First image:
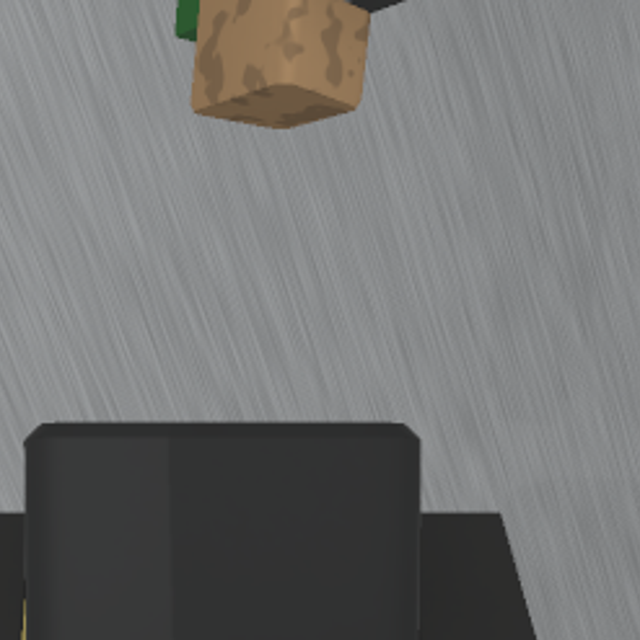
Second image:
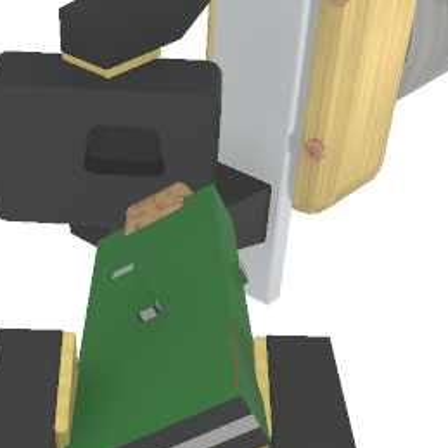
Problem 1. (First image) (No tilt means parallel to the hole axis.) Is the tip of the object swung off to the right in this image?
No.

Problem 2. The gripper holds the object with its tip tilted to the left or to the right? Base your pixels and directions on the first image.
The tip is tilted to the left.

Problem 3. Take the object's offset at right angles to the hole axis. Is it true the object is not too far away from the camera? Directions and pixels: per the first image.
Yes

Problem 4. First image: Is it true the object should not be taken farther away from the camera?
No

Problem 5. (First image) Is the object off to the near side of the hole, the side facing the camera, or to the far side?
near

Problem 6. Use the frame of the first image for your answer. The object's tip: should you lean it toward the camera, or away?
toward

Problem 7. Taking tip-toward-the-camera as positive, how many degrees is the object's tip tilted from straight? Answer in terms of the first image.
-3 degrees

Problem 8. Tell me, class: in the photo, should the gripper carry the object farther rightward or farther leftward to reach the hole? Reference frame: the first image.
It should carry it farther leftward.

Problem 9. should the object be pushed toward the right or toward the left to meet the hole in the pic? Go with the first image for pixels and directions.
toward the left
